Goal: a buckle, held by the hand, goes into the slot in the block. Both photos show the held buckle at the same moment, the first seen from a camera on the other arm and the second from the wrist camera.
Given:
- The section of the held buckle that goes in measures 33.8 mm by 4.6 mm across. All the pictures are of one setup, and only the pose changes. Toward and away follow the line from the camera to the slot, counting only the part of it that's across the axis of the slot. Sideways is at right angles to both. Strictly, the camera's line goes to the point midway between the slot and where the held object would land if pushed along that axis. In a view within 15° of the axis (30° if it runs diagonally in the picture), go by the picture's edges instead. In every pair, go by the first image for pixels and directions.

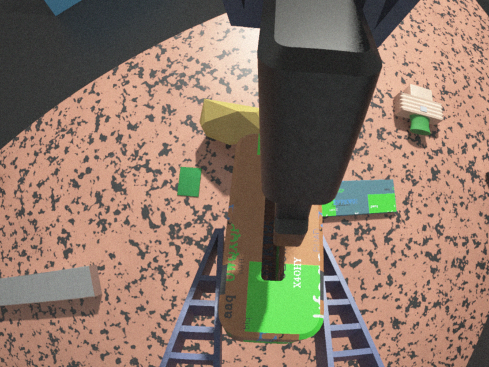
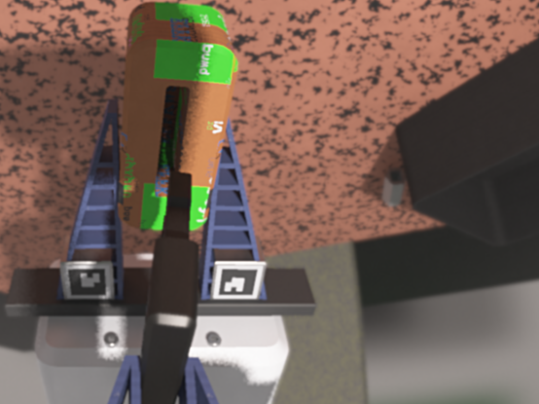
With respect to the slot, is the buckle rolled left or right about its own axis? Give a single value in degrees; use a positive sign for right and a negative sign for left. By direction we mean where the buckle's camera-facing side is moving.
0

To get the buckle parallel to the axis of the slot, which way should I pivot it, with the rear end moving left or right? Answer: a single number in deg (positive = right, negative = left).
5
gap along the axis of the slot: 25.7 mm

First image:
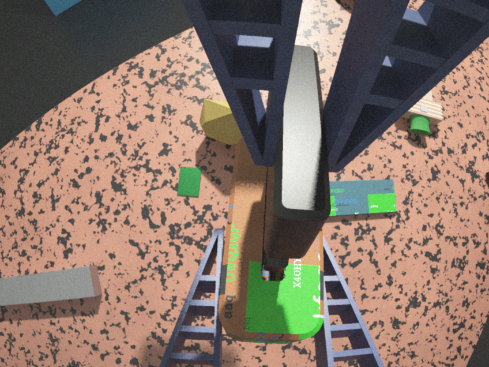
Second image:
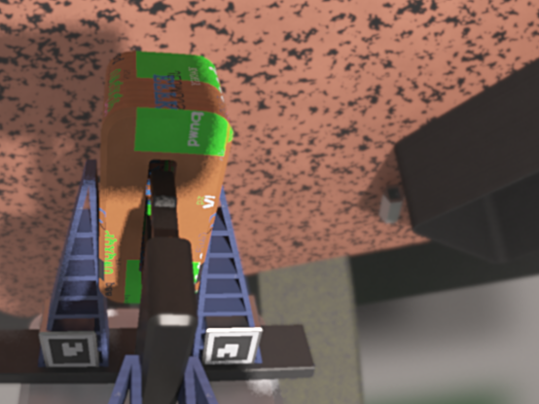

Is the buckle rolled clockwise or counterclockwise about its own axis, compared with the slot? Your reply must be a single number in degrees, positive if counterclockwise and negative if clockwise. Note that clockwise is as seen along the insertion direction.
0

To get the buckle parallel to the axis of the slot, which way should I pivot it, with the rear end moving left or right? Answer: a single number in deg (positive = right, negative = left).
0
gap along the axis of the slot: 0.8 mm

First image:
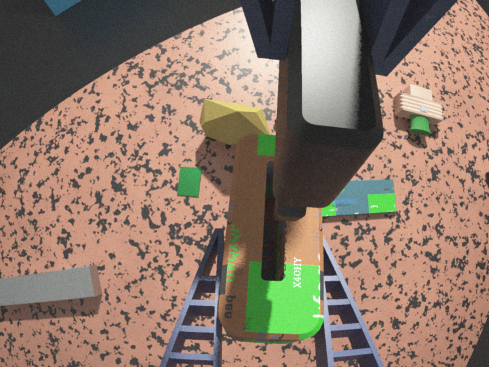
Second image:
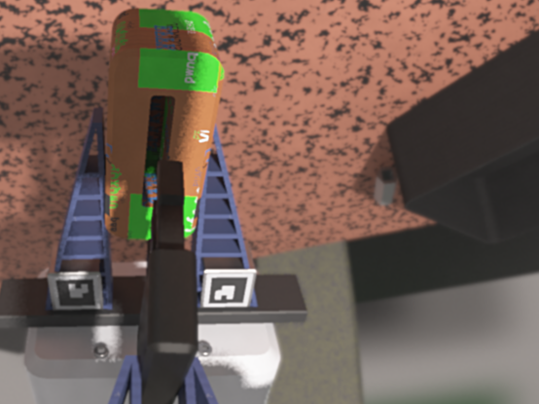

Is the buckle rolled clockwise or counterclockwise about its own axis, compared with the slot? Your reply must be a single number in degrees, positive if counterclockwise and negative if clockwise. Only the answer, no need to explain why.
0
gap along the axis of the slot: 23.2 mm

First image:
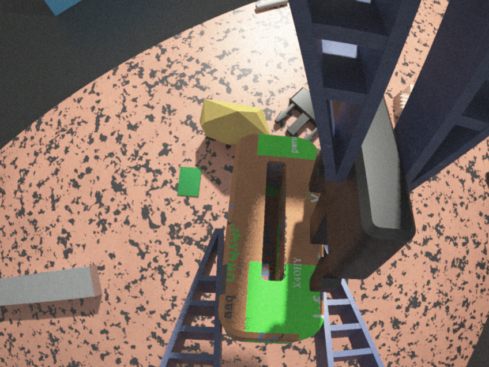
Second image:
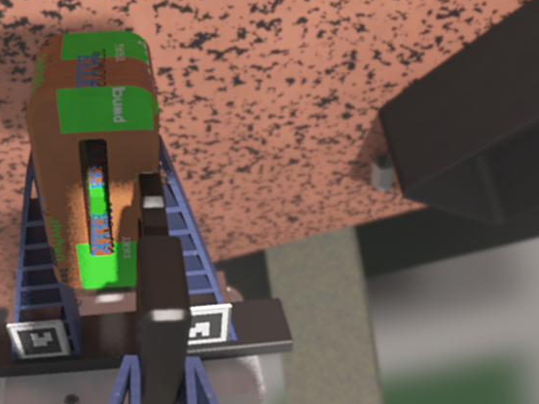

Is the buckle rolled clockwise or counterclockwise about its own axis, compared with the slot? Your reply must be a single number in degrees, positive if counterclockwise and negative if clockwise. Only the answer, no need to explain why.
-1
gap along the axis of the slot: 3.0 mm

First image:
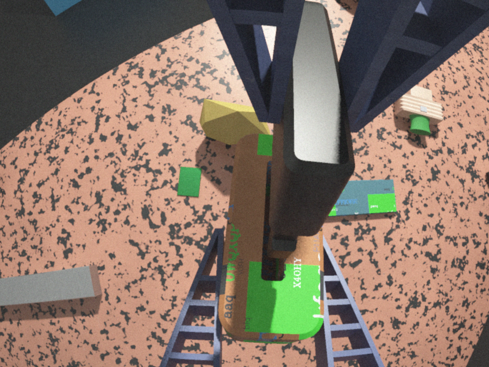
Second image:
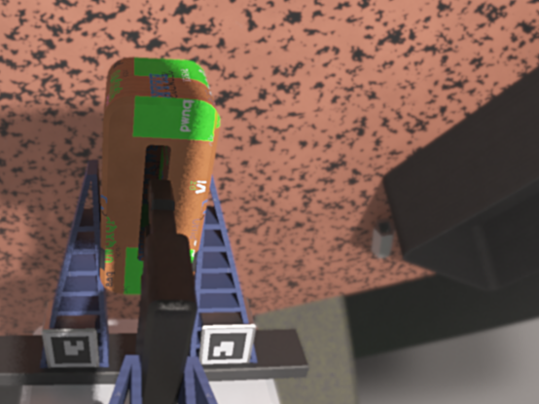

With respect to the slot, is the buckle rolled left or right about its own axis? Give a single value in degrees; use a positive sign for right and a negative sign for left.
0

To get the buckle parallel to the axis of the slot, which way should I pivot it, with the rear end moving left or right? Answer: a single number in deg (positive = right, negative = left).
0
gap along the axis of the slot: 10.8 mm

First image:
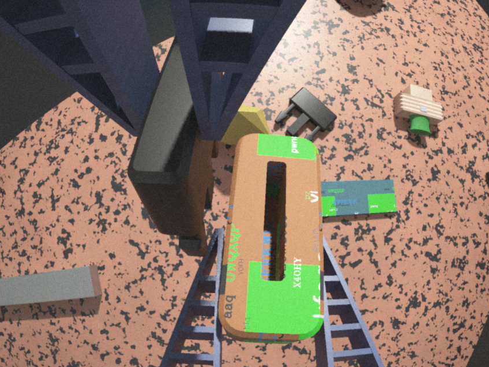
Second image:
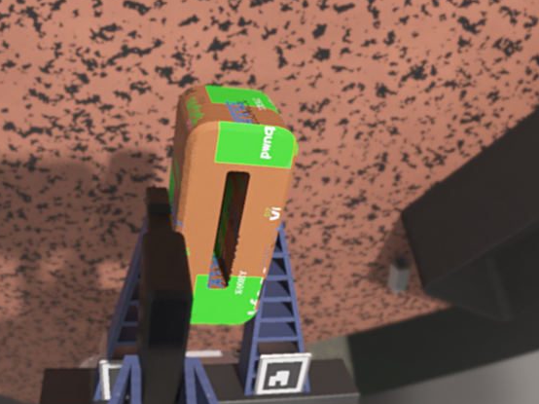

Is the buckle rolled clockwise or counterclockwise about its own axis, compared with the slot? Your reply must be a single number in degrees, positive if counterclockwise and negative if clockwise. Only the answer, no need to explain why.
1

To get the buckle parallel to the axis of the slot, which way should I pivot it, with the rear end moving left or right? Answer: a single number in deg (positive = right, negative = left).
0
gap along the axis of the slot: 6.2 mm
